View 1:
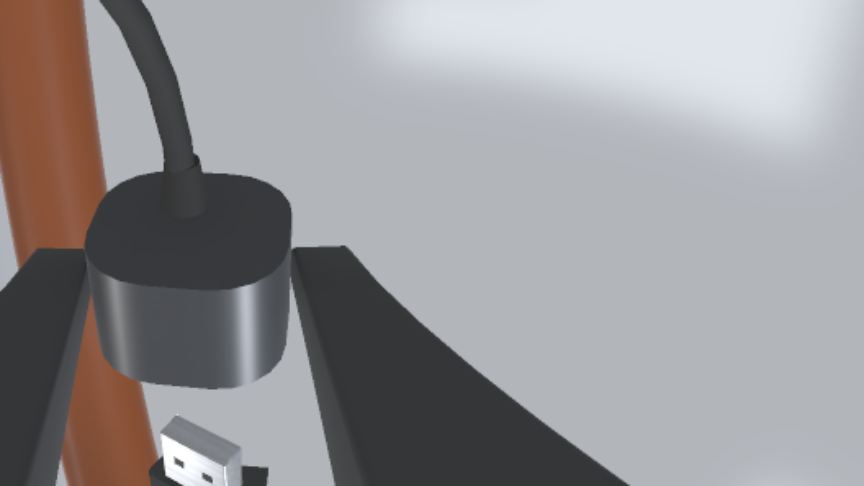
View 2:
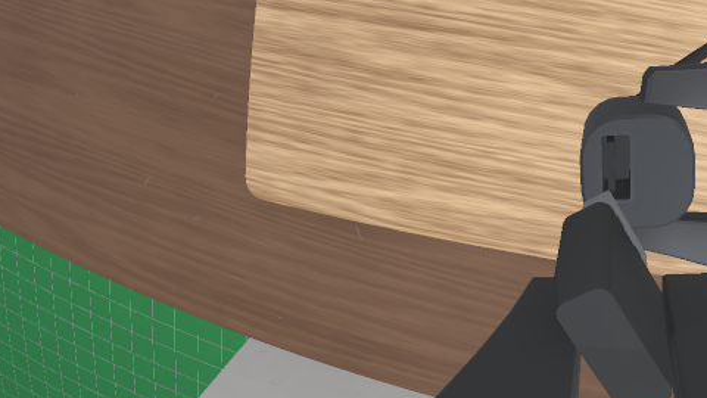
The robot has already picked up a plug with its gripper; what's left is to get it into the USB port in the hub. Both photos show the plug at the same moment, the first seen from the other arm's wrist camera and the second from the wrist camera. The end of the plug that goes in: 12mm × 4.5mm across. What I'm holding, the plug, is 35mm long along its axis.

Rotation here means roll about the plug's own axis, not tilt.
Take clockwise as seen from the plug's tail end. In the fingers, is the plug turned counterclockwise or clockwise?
Counterclockwise
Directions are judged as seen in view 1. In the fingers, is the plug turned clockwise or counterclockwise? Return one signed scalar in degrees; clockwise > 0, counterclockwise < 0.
27
